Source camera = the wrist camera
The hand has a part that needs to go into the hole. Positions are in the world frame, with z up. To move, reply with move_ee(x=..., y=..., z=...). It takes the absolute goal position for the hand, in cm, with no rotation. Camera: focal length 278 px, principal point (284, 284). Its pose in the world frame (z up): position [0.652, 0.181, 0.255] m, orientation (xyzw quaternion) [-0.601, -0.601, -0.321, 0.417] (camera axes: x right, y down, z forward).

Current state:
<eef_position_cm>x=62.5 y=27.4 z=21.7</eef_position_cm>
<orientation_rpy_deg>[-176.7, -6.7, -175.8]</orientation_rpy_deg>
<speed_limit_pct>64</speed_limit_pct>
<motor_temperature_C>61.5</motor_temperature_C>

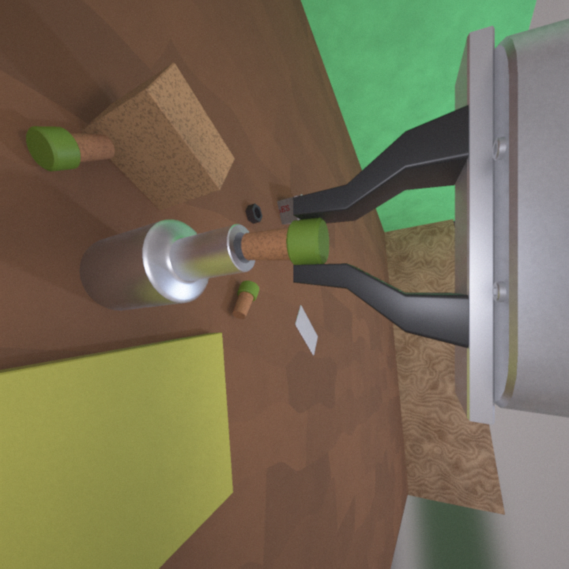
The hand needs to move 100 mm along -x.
move_ee(x=52.5, y=27.4, z=21.7)
